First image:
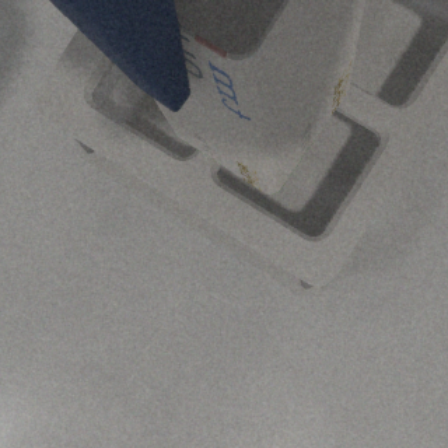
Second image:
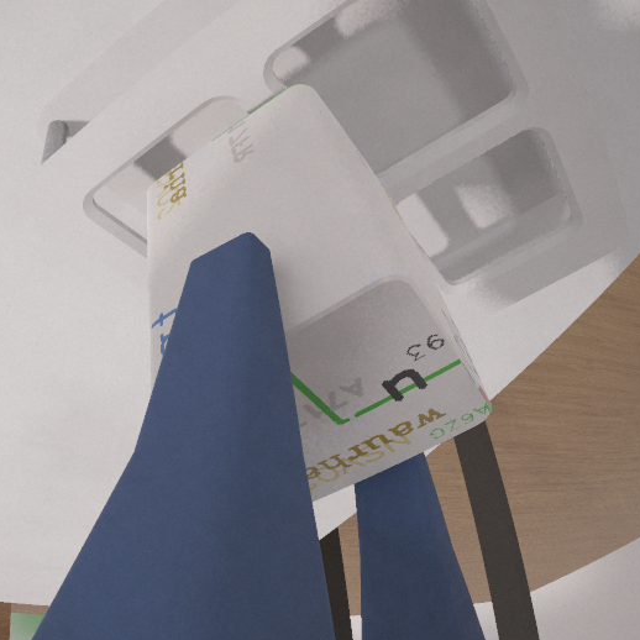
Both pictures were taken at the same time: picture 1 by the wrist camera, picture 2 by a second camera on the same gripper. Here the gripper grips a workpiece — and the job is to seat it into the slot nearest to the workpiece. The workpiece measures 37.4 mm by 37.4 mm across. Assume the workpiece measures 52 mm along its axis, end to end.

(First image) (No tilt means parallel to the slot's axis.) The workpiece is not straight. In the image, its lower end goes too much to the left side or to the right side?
right

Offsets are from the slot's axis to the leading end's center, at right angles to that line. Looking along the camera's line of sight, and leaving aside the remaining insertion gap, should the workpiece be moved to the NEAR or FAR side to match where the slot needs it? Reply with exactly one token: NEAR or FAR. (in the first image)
NEAR

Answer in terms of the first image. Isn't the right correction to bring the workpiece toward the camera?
Yes

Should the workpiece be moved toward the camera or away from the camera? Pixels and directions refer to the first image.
toward the camera

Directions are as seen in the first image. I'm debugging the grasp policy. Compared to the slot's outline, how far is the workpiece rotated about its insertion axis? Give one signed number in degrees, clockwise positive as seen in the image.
3°

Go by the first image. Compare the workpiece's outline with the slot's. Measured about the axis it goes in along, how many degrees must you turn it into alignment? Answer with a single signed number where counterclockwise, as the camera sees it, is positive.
+3 degrees

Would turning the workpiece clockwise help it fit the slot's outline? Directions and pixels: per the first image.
No.

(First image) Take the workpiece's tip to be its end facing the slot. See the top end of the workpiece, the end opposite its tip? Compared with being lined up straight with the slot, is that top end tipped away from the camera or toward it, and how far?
Toward the camera, 2 degrees.

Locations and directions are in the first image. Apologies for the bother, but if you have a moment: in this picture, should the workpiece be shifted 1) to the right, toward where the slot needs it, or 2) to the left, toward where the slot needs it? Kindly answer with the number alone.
1

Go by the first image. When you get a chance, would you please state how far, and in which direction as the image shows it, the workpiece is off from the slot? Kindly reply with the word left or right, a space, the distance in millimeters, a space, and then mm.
left 13 mm

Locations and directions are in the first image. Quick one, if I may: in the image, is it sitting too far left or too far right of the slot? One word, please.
left
